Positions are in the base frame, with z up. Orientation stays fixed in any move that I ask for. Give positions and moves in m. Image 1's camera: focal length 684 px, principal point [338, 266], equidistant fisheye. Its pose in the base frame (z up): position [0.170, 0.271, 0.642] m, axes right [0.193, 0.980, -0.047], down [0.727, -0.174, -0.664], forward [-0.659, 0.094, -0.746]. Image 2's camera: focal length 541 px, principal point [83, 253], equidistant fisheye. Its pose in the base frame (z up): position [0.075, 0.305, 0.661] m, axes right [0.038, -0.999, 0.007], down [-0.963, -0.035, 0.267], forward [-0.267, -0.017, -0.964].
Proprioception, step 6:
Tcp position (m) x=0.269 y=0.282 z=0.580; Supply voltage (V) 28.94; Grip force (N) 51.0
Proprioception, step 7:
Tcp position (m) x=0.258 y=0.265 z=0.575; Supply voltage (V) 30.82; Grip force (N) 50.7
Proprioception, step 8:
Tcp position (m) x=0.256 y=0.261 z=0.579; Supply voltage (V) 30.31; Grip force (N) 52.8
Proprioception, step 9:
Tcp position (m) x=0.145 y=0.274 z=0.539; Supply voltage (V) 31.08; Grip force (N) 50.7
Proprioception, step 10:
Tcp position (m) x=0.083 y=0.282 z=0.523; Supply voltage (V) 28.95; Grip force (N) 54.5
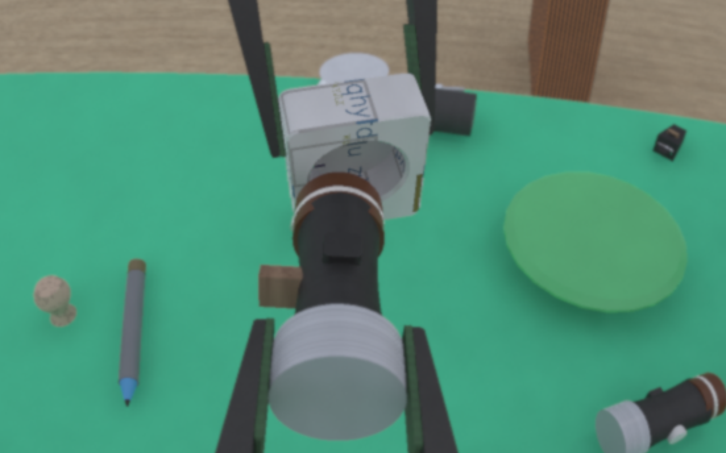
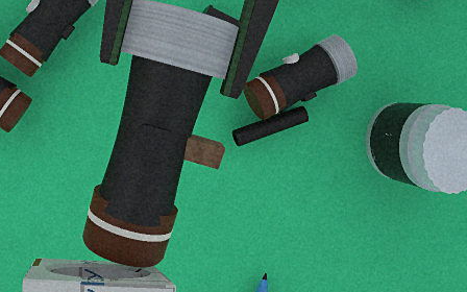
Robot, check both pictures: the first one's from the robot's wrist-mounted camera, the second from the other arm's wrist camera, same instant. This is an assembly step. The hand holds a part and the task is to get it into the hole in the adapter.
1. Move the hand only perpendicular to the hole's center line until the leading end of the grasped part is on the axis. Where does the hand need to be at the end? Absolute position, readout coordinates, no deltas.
x=0.084 y=0.289 z=0.527
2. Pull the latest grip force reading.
54.5 N
